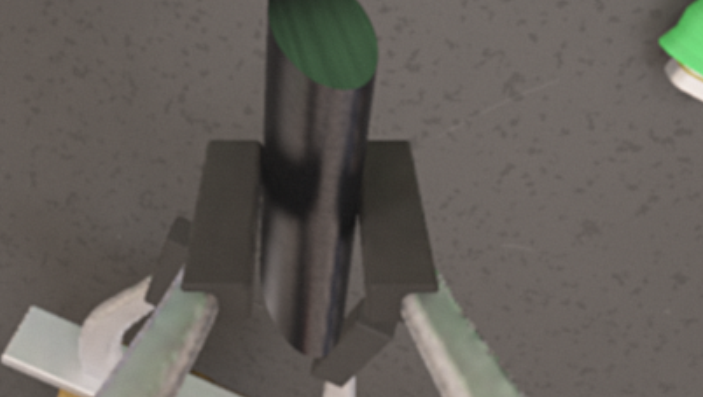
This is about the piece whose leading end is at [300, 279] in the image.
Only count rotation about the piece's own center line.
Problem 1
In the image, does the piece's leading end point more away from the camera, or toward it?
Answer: Away
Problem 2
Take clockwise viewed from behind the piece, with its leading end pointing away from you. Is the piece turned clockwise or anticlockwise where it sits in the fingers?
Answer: Anticlockwise
